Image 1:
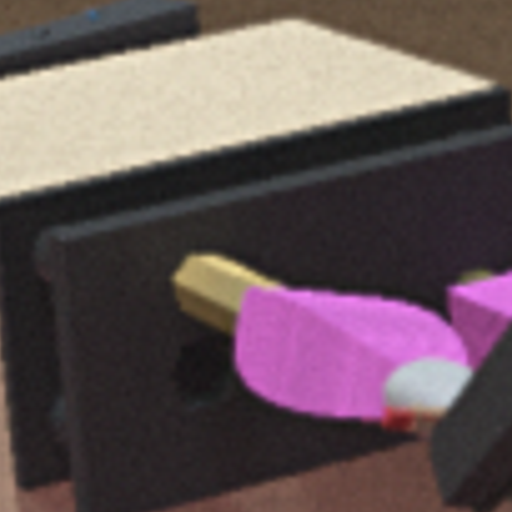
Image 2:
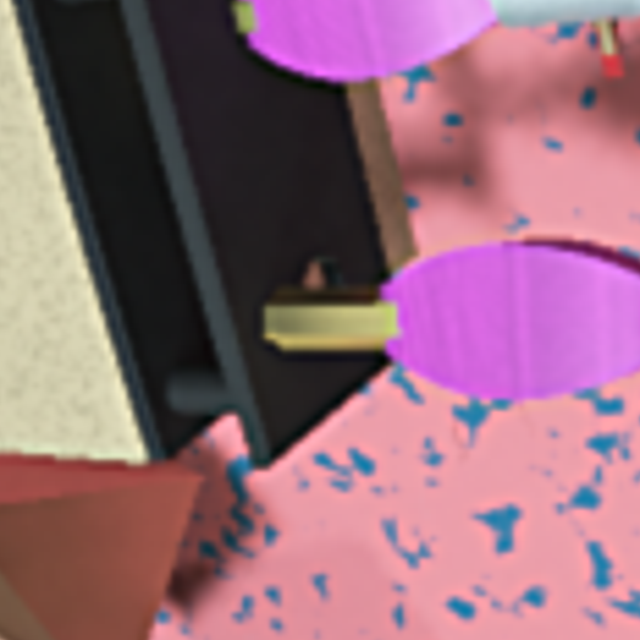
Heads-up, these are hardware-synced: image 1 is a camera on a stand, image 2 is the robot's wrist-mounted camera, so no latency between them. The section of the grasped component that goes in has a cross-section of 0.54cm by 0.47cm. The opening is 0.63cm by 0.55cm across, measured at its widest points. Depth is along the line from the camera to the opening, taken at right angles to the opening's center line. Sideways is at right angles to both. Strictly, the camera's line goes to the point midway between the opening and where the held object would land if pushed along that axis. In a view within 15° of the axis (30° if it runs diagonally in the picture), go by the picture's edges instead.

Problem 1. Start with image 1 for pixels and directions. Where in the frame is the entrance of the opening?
(203, 372)
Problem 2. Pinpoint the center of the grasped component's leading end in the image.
(199, 282)
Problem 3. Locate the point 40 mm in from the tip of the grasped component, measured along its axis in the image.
(440, 399)
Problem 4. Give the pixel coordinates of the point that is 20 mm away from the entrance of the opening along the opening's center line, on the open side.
(316, 432)
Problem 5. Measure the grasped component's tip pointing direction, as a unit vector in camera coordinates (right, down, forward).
[-0.46, -0.11, 0.88]
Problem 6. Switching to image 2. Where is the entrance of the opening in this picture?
(325, 287)
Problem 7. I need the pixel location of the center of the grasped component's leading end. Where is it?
(279, 317)
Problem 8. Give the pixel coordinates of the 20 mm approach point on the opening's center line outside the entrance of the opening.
(507, 284)
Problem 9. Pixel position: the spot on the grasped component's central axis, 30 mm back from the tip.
(570, 317)
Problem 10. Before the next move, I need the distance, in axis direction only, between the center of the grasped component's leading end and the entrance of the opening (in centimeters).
0.02 cm
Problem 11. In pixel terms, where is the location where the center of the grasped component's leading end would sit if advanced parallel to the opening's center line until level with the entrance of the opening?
(278, 317)
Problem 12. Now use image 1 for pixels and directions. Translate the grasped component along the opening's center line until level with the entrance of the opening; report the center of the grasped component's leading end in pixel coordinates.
(198, 282)
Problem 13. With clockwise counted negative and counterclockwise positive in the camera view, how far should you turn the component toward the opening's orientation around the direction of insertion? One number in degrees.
+18°
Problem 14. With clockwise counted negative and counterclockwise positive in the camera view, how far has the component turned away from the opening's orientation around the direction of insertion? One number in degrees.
-18°
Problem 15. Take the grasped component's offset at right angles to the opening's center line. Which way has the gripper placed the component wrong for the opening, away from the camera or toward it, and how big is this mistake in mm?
Toward the camera, 4.5 mm.
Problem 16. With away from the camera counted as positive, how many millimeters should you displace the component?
4.5 mm
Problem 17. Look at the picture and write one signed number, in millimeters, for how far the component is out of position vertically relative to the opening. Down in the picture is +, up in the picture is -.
-6.6 mm
